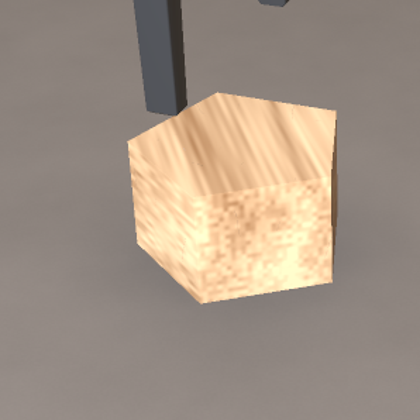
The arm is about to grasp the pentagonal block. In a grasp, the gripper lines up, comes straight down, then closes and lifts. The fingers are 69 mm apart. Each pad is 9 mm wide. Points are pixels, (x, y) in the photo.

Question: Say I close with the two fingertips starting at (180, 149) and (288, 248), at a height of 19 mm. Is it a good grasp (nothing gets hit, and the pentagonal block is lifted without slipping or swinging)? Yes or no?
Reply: Yes
